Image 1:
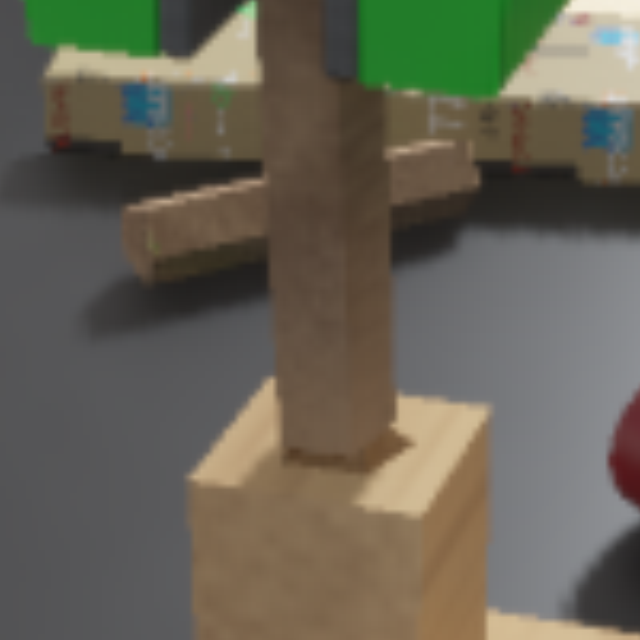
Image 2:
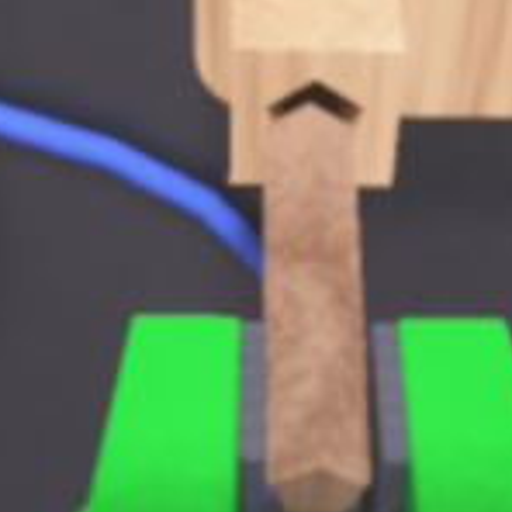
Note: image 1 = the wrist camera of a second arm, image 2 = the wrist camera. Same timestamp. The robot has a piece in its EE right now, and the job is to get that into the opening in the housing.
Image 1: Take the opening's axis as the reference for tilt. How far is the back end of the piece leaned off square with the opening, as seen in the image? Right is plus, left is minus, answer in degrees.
-2°
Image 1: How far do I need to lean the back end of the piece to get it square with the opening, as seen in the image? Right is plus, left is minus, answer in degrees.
2°
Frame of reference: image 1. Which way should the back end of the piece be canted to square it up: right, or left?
It should be canted right.
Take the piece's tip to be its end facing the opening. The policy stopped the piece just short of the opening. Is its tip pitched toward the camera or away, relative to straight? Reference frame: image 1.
Its tip is pitched away from the camera.
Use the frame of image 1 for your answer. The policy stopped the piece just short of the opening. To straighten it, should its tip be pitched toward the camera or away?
Its tip should be pitched toward the camera.
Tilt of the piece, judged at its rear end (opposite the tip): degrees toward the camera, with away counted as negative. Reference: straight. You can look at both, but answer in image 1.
6°
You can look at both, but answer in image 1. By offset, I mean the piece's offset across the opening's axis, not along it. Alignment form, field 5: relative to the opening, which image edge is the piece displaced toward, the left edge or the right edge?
Left edge
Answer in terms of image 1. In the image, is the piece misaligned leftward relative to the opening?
Yes
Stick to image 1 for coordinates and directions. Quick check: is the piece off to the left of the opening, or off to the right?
It's off to the left.
